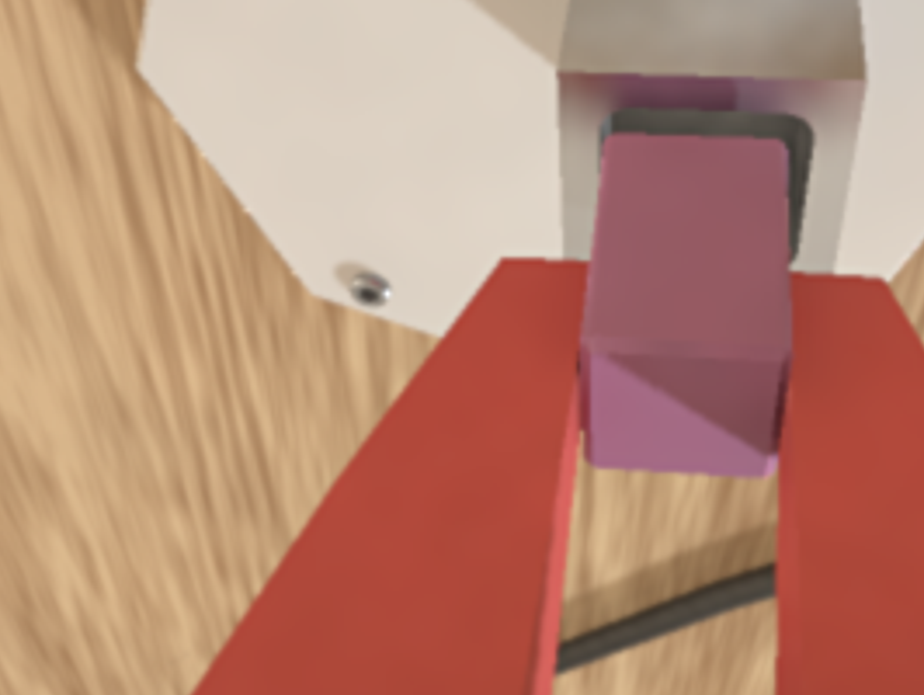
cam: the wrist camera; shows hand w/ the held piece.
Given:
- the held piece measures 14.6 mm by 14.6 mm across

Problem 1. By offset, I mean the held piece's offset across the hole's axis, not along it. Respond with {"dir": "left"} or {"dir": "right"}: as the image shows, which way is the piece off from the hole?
{"dir": "left"}
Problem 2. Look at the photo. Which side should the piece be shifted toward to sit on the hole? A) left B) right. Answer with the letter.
B
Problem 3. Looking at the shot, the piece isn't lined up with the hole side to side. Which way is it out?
Left
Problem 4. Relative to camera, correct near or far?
Far
